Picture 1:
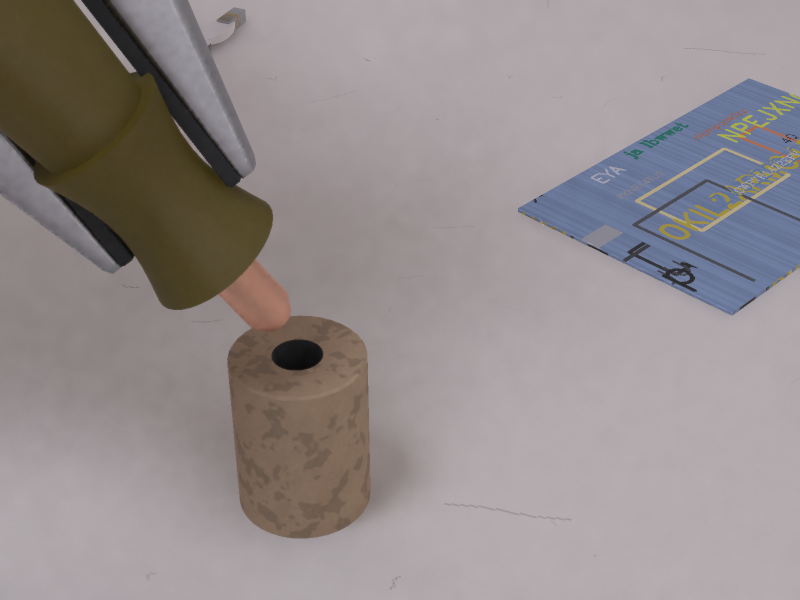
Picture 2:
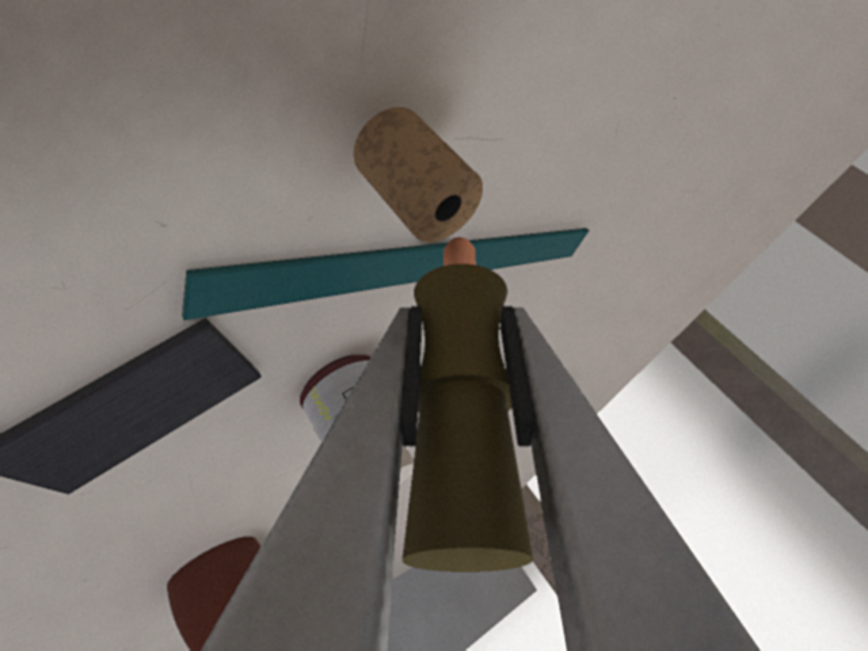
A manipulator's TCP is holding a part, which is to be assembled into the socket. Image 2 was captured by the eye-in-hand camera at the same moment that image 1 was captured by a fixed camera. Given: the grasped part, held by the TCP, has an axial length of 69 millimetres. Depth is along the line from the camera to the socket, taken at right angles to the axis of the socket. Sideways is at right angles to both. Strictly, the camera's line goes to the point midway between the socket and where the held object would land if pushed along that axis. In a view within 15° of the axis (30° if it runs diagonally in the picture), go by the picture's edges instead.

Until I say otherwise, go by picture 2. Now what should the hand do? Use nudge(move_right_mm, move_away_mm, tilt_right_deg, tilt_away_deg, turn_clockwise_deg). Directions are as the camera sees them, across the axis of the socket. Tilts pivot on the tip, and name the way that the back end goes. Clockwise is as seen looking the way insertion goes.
nudge(3.8, -0.9, 28, 20, 0)
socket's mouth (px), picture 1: (297, 354)
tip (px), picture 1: (277, 318)
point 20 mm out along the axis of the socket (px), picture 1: (291, 243)
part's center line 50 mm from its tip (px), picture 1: (43, 75)
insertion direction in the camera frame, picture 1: [0.00, 0.82, 0.58]
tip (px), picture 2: (459, 244)
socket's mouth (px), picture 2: (448, 208)
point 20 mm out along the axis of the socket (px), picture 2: (498, 262)
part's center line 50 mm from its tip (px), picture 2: (464, 449)
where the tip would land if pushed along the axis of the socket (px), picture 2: (438, 220)
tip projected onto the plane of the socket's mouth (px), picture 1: (280, 367)
